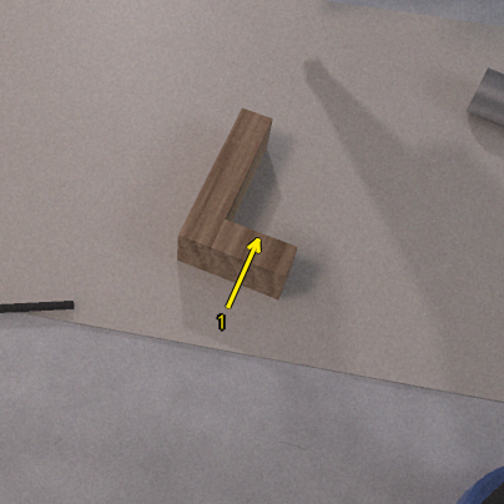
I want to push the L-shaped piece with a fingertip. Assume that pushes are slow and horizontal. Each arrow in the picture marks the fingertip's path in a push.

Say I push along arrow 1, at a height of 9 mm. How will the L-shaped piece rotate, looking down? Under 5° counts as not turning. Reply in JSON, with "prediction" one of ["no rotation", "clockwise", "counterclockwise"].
{"prediction": "counterclockwise"}
